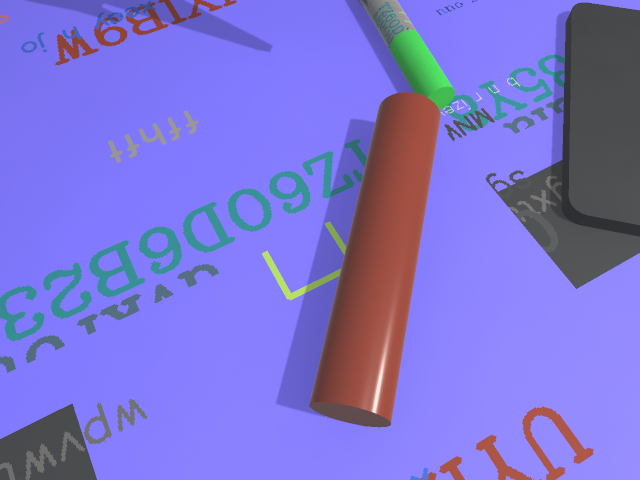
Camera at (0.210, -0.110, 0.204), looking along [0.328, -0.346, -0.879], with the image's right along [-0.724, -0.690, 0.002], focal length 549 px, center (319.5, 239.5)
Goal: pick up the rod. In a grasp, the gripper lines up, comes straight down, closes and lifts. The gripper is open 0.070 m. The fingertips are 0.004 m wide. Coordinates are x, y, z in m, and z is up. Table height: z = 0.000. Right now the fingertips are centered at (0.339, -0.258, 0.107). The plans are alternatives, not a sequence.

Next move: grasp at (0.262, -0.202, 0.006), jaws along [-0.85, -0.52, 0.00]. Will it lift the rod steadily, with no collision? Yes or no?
Yes

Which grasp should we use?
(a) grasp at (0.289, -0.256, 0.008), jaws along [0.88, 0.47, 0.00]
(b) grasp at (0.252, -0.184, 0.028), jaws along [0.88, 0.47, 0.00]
(a)

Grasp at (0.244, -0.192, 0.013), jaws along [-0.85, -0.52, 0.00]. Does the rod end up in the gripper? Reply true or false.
true

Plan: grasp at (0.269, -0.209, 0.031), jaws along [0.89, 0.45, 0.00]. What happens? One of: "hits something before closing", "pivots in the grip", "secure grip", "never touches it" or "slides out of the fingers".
never touches it

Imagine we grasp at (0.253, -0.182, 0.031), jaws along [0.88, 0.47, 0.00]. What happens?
The fingers miss it, and close on air.

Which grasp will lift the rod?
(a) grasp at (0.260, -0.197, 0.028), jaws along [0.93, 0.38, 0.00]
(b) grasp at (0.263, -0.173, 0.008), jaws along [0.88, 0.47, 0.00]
(b)

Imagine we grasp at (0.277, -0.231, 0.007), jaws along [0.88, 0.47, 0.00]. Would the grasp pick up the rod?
Yes
